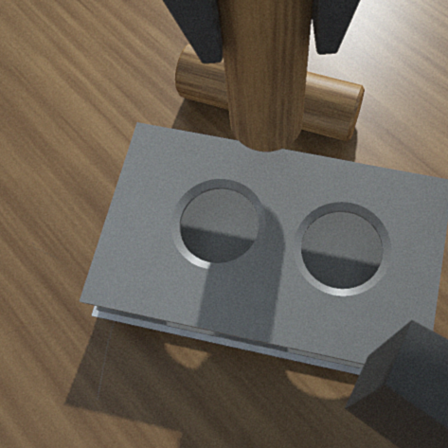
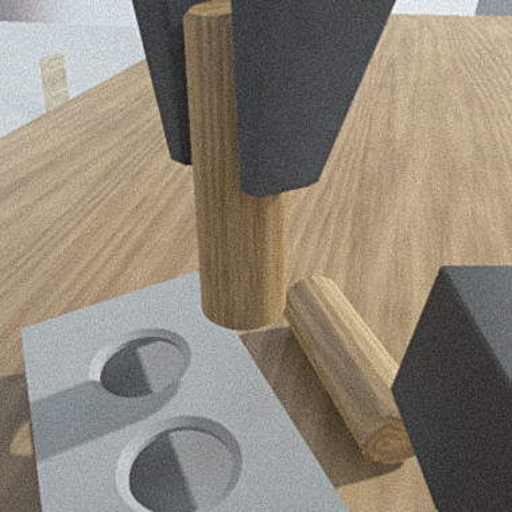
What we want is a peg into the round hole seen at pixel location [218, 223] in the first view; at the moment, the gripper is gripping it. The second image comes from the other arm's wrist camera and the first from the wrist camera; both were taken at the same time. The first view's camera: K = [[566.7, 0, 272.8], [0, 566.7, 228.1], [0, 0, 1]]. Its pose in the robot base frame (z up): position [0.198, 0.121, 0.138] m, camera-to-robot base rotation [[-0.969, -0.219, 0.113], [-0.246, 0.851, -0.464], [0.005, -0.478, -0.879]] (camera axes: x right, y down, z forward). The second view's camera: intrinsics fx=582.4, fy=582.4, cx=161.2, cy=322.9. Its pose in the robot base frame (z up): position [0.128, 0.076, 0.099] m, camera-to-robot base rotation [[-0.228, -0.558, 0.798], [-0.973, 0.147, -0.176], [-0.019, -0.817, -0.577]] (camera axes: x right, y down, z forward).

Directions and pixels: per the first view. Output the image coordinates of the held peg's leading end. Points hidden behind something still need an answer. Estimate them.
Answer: (266, 123)
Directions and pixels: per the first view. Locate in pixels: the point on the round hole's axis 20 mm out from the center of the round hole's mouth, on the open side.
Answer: (205, 192)
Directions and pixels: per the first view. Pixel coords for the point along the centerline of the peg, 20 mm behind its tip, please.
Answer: (265, 65)
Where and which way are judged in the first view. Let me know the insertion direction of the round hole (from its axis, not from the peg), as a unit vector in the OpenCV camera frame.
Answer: [0.04, 0.30, 0.95]
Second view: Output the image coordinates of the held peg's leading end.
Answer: (242, 307)
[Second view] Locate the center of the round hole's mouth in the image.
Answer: (139, 361)
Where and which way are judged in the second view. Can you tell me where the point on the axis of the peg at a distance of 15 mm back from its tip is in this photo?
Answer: (242, 242)
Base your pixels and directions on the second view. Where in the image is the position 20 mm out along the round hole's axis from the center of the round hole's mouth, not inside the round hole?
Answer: (116, 288)
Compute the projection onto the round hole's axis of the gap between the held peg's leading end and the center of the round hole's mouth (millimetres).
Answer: 11
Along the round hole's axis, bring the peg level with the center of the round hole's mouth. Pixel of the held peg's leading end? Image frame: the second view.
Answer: (248, 347)
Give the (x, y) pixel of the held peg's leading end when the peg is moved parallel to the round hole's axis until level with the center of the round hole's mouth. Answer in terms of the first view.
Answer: (268, 144)
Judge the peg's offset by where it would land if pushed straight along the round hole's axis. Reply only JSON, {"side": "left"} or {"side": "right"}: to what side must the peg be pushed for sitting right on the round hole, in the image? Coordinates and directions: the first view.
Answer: {"side": "left"}
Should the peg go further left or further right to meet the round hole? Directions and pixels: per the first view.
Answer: left
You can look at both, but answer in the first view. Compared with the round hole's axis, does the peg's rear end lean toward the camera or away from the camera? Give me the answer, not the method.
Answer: Away
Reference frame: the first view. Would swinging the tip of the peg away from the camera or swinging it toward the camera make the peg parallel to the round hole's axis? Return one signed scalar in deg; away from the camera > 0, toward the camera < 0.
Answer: 5
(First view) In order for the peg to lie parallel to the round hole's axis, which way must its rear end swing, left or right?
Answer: Left
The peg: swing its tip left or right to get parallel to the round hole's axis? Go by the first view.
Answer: Right
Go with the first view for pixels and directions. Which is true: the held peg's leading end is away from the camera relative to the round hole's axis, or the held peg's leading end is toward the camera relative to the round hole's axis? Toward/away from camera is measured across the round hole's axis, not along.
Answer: Away
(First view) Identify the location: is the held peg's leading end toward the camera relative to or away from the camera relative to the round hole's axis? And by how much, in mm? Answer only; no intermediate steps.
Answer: 18 mm away
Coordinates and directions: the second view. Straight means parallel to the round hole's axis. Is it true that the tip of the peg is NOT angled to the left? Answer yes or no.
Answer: no
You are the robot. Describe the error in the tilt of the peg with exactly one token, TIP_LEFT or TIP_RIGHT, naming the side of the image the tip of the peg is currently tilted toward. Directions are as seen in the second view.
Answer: TIP_LEFT
